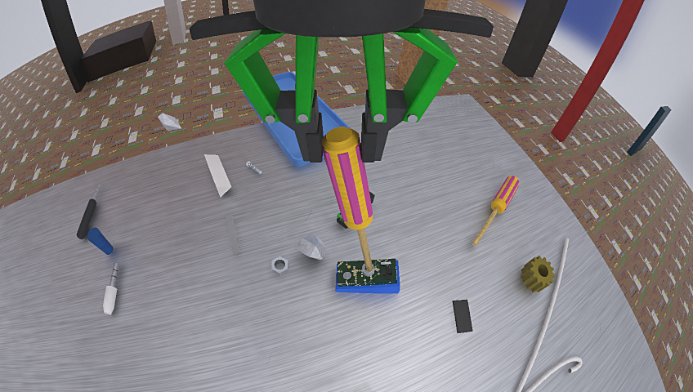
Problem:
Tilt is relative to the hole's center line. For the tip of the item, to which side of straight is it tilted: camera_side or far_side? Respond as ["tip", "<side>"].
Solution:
["tip", "camera_side"]

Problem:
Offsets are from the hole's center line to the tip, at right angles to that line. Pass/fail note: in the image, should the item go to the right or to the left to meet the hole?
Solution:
To the left

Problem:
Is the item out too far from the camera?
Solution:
No

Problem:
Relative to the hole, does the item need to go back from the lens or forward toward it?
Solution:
Back from the lens, 3.2 mm.

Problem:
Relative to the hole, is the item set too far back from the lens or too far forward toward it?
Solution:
Too far forward toward the lens, 3.2 mm.
